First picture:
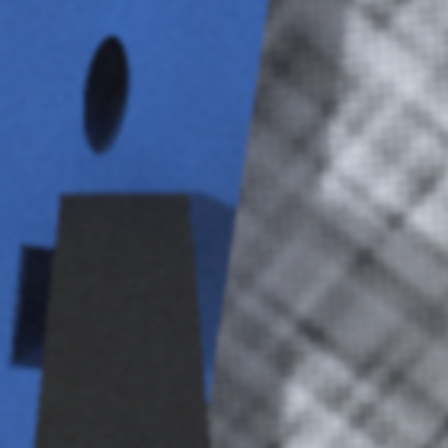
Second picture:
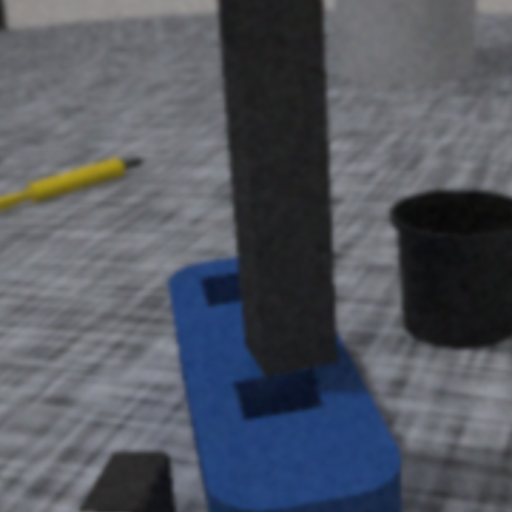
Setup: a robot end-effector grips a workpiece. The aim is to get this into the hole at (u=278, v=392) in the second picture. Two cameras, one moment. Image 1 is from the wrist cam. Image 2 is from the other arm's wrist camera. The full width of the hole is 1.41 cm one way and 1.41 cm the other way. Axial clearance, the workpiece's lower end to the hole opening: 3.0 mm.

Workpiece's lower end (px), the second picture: (290, 353)
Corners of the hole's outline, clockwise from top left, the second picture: (233, 380), (309, 368), (325, 405), (244, 419)
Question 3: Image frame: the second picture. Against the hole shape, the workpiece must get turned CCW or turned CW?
CW
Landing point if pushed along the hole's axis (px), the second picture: (291, 367)
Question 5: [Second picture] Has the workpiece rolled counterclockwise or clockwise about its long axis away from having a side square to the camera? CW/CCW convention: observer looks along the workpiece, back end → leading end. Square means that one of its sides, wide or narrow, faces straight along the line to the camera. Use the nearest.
Counterclockwise
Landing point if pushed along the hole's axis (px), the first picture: (125, 247)
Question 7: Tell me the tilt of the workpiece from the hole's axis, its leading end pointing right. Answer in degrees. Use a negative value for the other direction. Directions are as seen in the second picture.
-1
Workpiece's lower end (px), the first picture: (124, 255)
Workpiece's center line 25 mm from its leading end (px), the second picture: (282, 224)
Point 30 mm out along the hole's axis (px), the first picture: (67, 418)
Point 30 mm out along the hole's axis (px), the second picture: (263, 234)
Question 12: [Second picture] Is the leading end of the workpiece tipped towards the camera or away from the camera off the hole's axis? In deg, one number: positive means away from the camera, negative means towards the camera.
-1
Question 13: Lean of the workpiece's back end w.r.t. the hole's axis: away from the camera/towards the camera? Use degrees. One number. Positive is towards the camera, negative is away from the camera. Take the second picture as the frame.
-1
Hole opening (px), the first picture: (80, 314)
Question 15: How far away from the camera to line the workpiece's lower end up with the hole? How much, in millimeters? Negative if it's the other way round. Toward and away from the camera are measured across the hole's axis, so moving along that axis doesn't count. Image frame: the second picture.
-8.7
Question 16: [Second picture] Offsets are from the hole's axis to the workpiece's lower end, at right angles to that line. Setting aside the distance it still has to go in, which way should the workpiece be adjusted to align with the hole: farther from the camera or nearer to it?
Nearer
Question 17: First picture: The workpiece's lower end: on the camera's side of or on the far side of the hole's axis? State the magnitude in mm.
8.2 mm to the camera's side
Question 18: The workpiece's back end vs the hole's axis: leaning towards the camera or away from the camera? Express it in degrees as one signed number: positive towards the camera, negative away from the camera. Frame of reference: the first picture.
1
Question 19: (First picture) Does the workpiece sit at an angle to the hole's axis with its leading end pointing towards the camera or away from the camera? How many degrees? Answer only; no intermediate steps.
1° away
